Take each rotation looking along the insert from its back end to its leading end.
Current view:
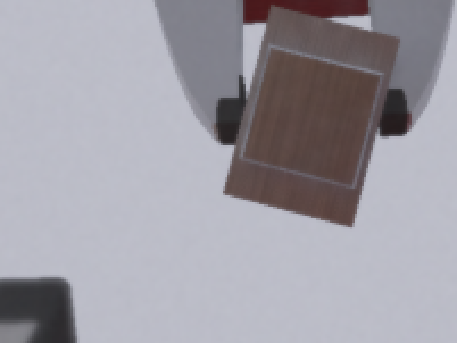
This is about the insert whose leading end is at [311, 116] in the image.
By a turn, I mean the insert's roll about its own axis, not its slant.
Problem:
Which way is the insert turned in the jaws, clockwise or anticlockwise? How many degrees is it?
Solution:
Anticlockwise, 17.6°
